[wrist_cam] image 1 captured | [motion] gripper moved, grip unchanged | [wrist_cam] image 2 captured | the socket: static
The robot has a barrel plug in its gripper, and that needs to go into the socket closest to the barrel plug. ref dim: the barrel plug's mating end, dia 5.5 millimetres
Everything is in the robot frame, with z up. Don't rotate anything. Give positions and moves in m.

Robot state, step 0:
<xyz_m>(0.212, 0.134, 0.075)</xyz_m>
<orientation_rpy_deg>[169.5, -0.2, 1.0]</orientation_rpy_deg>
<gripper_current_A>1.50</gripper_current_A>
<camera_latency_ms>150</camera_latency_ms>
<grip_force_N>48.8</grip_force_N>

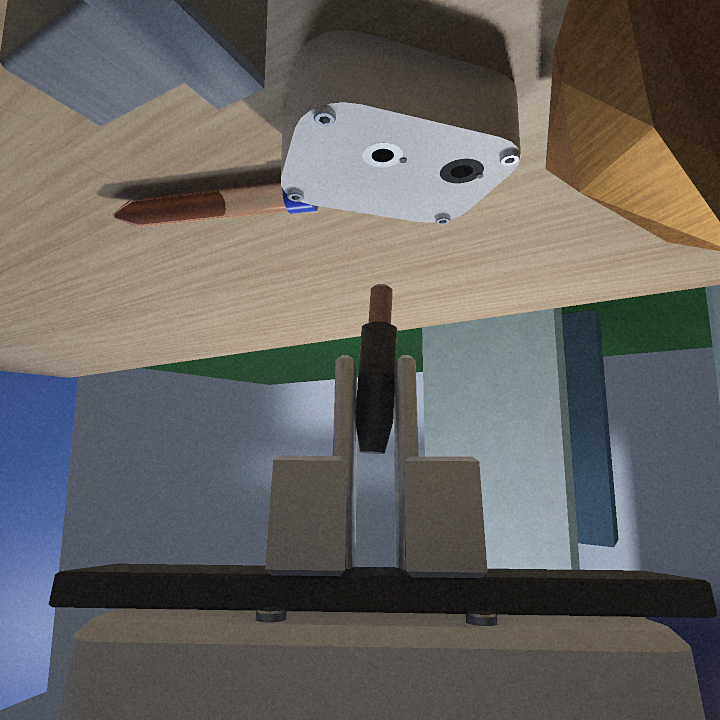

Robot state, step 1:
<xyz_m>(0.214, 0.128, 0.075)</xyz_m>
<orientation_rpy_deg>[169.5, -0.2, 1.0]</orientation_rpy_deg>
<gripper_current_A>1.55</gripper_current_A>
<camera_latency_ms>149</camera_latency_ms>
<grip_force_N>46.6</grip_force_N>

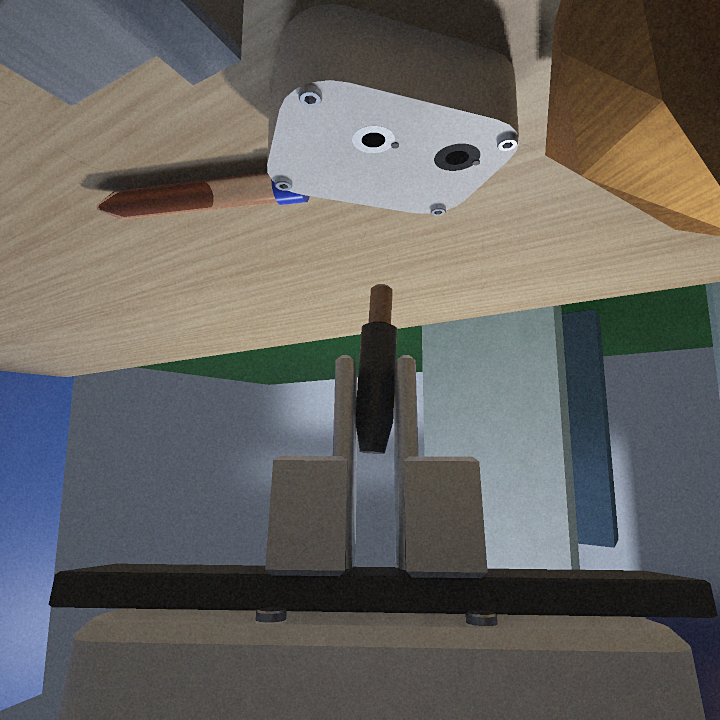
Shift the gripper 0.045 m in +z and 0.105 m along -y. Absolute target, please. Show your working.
Now at (0.214, 0.128, 0.075)
Move by (0.000, -0.105, 0.045)
x: 0.214 + 0.000 = 0.214
y: 0.128 - 0.105 = 0.023
z: 0.075 + 0.045 = 0.120
Answer: (0.214, 0.023, 0.120)
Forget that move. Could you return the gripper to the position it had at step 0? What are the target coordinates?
(0.212, 0.134, 0.075)
